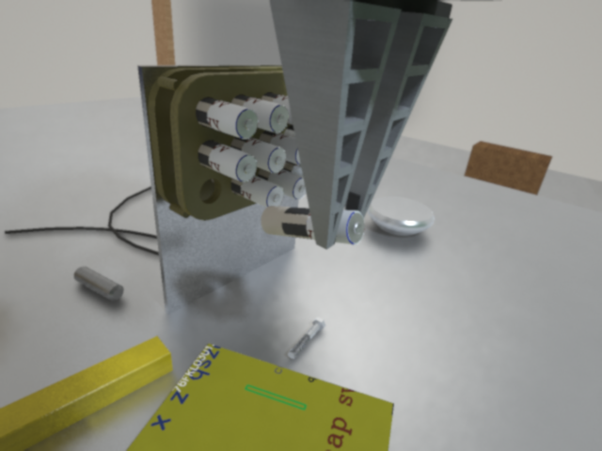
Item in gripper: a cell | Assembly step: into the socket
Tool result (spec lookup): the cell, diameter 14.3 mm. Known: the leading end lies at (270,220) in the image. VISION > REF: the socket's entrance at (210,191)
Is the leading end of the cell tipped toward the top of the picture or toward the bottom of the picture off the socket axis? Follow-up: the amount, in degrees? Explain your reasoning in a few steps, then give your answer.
Leading end at (270,220)
50 mm back along its center line: (356,227)
If it were straight, that would be at (353,260)
The difference has a component of 29.7 px toward the top of the picture
At about 2.36 px/mm, that's 29.7 / 2.36 = 12.6 mm
Its rear end leans asin(12.6 / 50) = 15° that way, so its leading end points toward the bottom of the picture
=> down, 15°

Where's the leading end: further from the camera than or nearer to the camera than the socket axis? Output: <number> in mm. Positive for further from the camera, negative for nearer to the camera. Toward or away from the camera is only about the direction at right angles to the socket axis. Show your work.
Leading end at (270,220), socket at (210,191)
Gap along the axis ≈ 46.9 mm
Pushed straight in, it lands at (212,191)
Its miss has a component of 1.1 px further from the camera
Scale that way ≈ 1.34 px/mm
Offset = 1.1 / 1.34 = 0.8 mm
=> 0.8

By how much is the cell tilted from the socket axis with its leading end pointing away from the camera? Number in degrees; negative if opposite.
8
